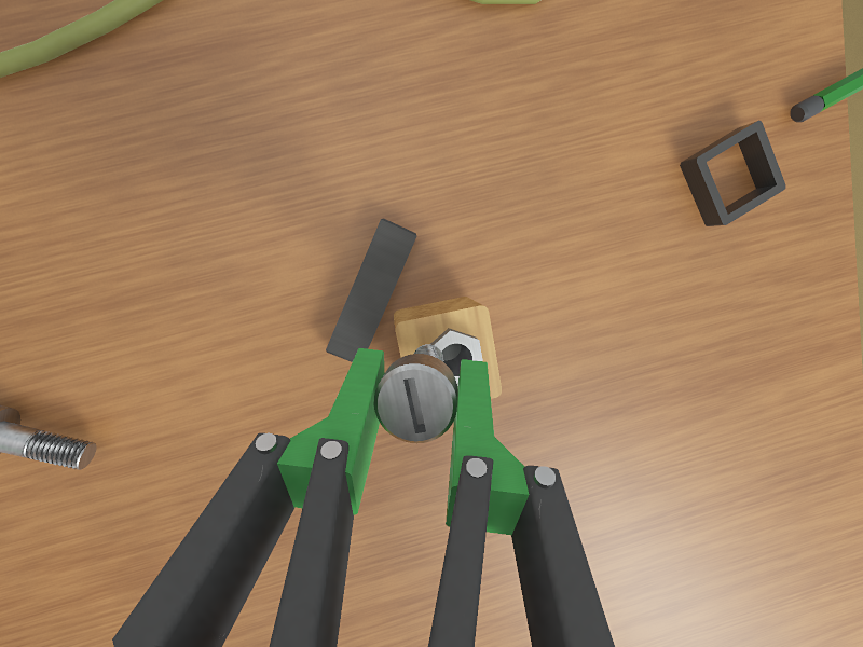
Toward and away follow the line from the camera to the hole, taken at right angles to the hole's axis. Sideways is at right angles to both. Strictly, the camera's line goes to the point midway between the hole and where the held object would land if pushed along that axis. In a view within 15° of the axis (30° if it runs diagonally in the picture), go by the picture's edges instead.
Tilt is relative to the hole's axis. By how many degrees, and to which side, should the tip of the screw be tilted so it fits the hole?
10° to the left

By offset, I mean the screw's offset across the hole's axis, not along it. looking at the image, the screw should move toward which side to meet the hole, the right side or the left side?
the right side

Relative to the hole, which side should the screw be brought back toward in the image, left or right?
Right

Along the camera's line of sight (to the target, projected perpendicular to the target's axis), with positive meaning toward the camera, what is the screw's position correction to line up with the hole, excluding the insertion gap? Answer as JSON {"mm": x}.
{"mm": -5.9}

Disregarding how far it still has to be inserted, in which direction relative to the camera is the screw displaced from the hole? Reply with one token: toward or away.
toward
